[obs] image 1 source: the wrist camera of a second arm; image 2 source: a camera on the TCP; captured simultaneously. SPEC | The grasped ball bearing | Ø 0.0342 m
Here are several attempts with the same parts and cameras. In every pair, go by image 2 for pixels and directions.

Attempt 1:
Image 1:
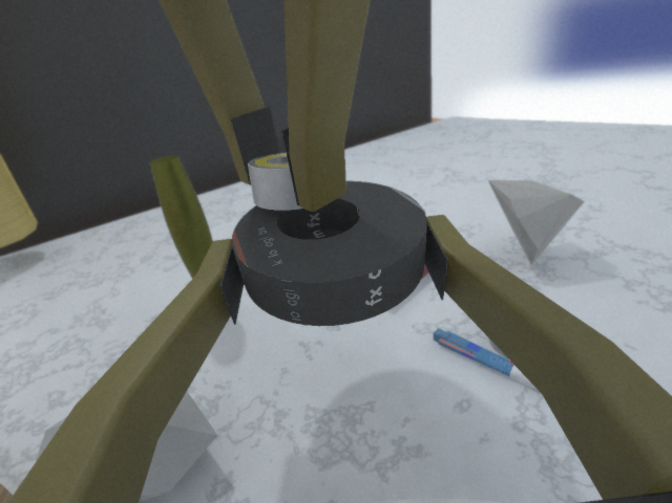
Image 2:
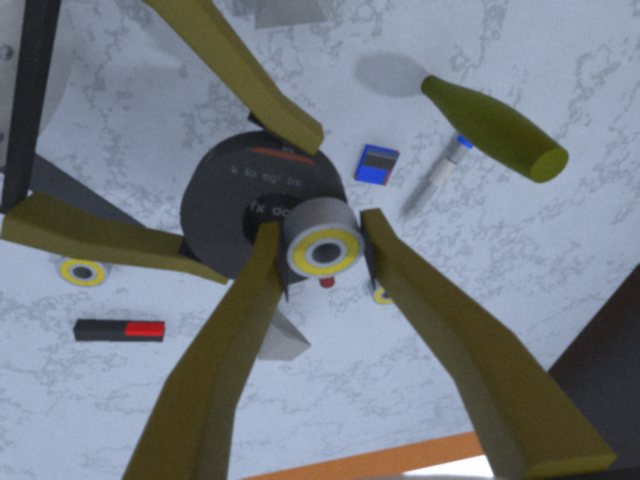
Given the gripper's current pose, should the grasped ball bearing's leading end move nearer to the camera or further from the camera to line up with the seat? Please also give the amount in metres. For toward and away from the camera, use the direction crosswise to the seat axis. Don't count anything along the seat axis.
Further, 0.0005 m

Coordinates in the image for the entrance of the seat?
[279, 225]

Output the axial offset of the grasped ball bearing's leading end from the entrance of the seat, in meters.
0.0030 m

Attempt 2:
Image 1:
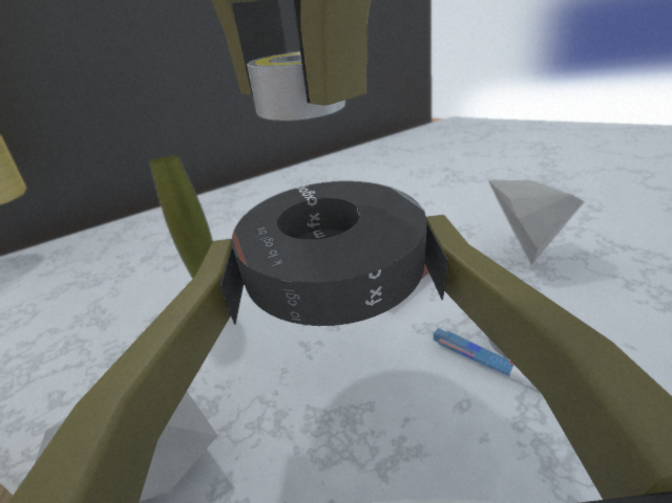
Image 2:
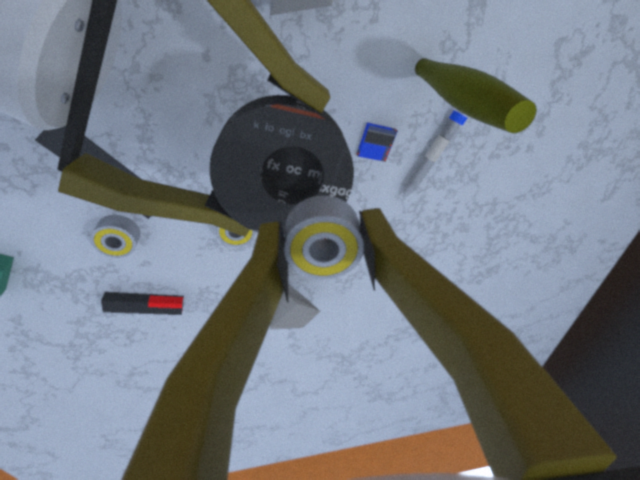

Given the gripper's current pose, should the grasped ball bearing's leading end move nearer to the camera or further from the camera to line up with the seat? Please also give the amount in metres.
Nearer, 0.0076 m

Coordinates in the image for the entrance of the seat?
[292, 177]

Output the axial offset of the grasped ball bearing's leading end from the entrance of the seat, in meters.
0.0407 m

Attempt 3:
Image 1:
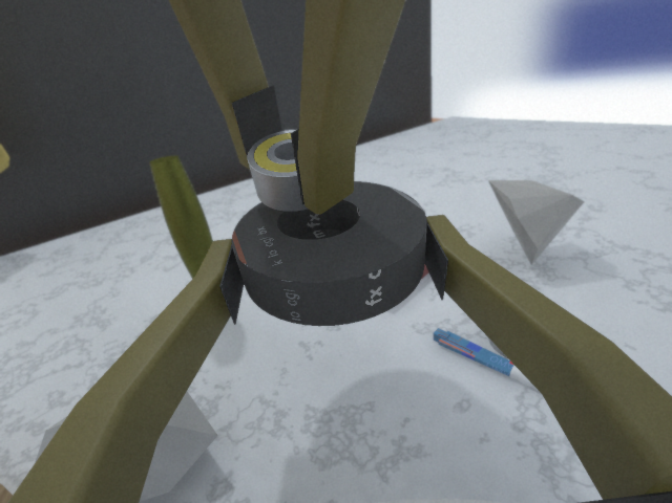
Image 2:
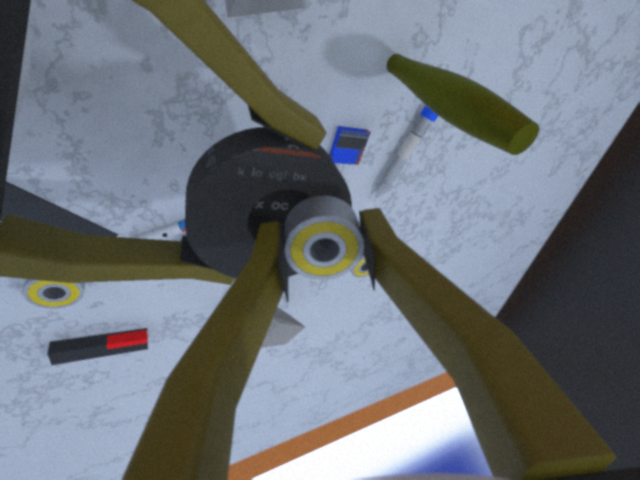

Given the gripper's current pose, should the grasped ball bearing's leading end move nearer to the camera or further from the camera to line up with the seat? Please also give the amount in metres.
Nearer, 0.0042 m

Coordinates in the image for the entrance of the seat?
[284, 220]

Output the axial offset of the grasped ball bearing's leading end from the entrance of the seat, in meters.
0.0096 m

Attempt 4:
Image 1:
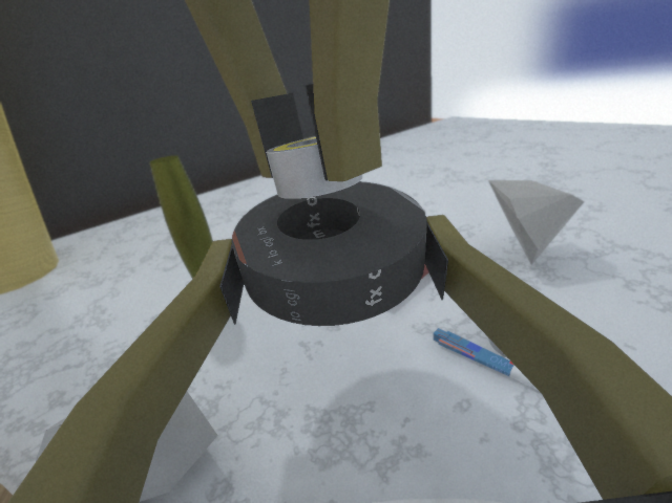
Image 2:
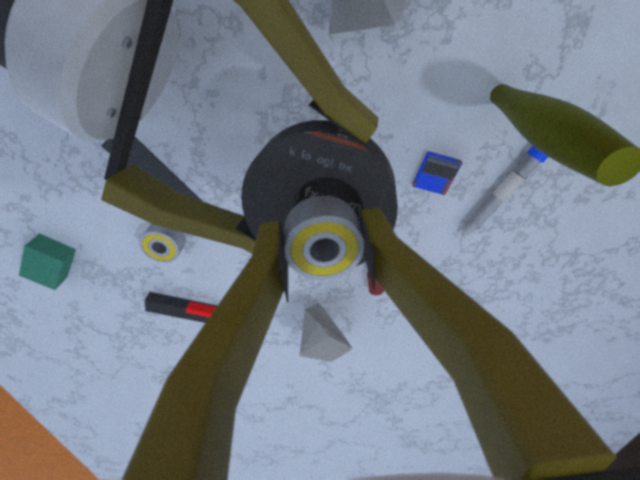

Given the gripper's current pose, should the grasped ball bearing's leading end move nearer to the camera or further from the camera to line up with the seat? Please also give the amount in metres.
Nearer, 0.0023 m

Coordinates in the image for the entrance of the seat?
[327, 209]

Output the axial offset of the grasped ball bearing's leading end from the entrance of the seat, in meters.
0.0141 m

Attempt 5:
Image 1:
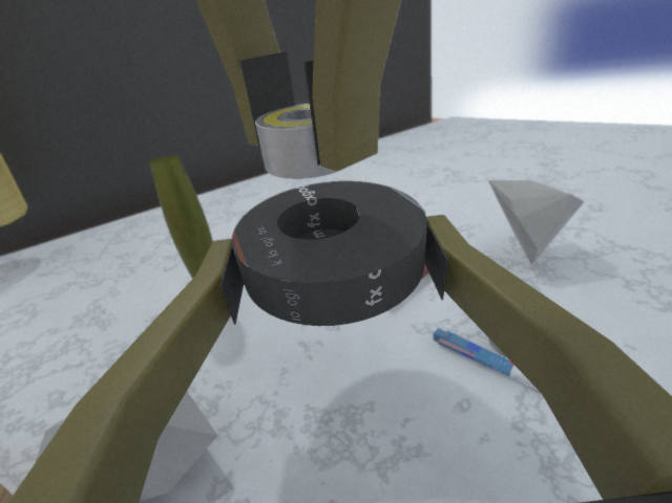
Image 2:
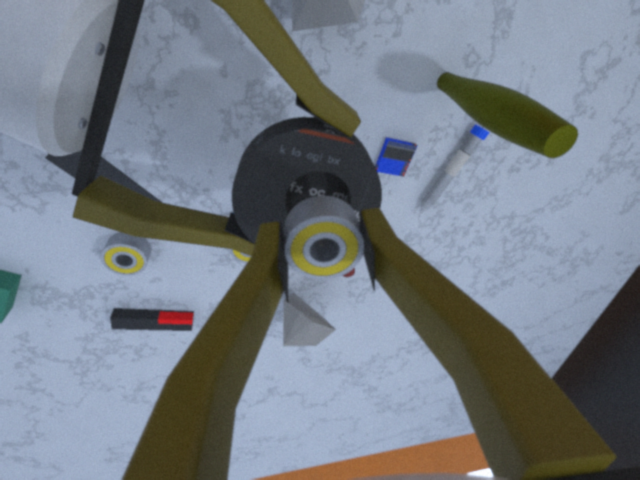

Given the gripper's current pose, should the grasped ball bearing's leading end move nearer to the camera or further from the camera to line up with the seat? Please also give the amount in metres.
0.0000 m

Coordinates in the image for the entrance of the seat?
[318, 202]

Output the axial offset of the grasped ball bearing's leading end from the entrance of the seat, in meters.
0.0245 m

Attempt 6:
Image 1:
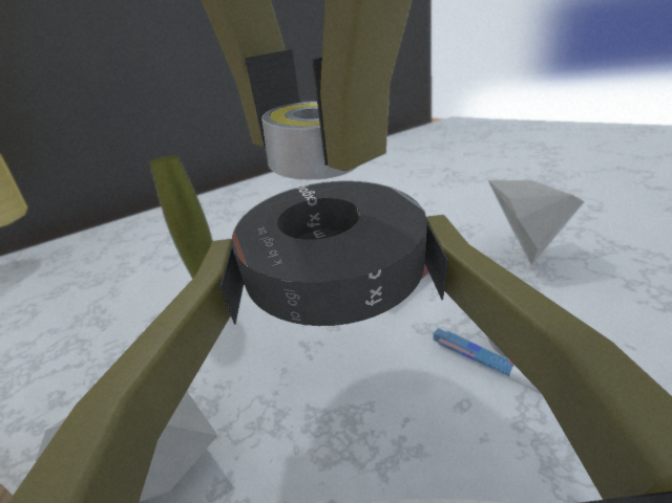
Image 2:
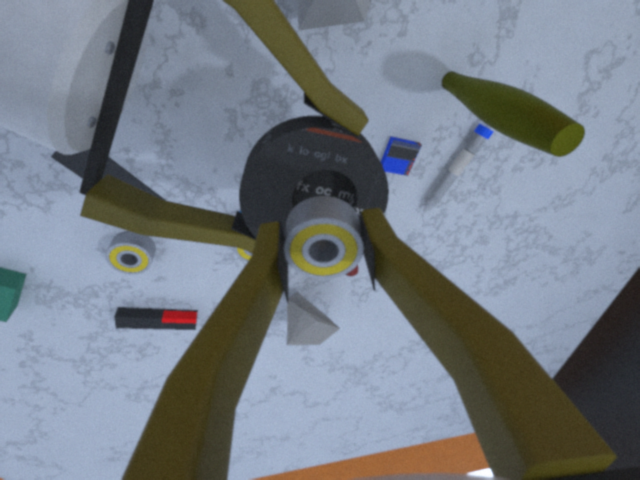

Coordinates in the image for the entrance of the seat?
[325, 200]

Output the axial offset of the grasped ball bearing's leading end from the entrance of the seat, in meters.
0.0252 m
